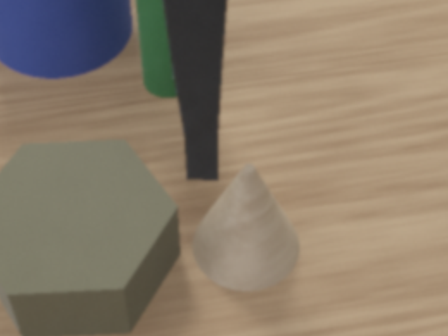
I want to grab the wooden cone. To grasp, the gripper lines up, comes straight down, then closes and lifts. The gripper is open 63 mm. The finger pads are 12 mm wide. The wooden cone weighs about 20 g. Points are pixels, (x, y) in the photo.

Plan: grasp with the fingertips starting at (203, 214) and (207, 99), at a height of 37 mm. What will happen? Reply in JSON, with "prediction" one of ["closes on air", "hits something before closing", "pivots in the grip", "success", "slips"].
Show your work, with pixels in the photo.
Way in: clear.
Between the pads: nothing. They close 3 mm to the side of it.
Answer: {"prediction": "closes on air"}
